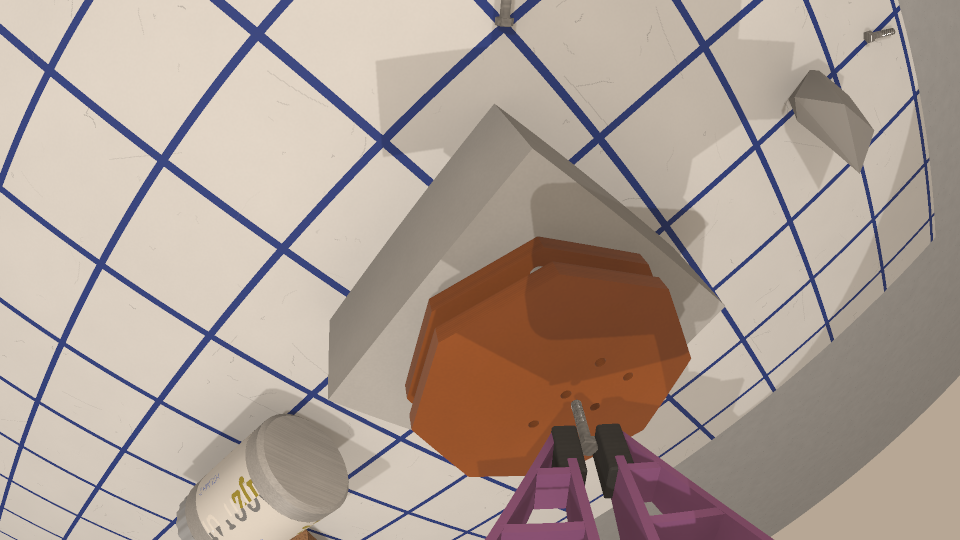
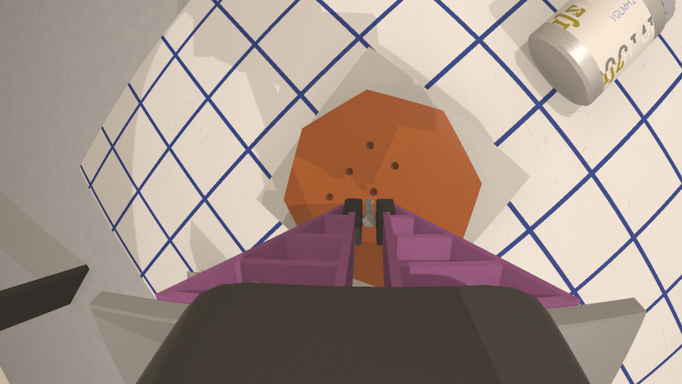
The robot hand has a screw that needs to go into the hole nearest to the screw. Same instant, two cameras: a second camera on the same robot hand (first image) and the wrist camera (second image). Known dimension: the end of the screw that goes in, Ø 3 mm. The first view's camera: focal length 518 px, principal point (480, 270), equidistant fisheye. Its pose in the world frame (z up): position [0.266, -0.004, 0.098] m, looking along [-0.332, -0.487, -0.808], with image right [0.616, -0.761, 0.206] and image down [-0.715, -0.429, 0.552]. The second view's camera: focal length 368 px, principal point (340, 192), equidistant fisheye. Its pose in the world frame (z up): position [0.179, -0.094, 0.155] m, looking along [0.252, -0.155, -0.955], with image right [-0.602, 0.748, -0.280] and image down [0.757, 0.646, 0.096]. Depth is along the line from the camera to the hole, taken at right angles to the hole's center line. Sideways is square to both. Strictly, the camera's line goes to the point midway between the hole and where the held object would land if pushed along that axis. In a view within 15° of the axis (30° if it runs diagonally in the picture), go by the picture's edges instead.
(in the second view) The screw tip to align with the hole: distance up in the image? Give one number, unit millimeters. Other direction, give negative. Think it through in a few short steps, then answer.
Leading end at (369, 201), hole at (373, 192)
Gap along the axis ≈ 6.4 mm
Pushed straight in, it lands at (372, 199)
Its miss has a component of 7.3 px down in the image
Scale that way ≈ 2.41 px/mm
Offset = 7.3 / 2.41 = 3.0 mm
Answer: 3.0
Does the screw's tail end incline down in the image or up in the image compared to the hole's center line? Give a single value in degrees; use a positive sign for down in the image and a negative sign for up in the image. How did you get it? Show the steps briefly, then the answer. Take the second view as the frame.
Leading end at (369, 201)
10 mm back along its center line: (369, 210)
If it were straight, that would be at (363, 204)
The difference has a component of 6.4 px down in the image
At about 2.68 px/mm, that's 6.4 / 2.68 = 2.4 mm
Its tail end leans asin(2.4 / 10) = 14° that way, so its leading end points up in the image
Answer: 14
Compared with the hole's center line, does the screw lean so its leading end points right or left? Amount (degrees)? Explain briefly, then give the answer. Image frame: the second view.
Leading end at (369, 201)
10 mm back along its center line: (369, 210)
If it were straight, that would be at (363, 204)
The difference has a component of 5.3 px right
At about 2.64 px/mm, that's 5.3 / 2.64 = 2.0 mm
Its tail end leans asin(2.0 / 10) = 12° that way, so its leading end points left
Answer: Left, 12°
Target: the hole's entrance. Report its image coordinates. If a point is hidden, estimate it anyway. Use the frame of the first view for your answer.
(566, 394)
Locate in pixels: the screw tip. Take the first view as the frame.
(576, 403)
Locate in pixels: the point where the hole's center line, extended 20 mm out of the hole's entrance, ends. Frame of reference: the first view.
(590, 449)
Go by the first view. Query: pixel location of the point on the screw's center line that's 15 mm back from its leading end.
(585, 438)
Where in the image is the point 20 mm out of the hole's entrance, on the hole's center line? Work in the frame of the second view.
(362, 197)
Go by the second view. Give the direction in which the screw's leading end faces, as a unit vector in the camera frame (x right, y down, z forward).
[0.07, -0.33, 0.94]
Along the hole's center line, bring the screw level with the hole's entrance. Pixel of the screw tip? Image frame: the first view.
(568, 387)
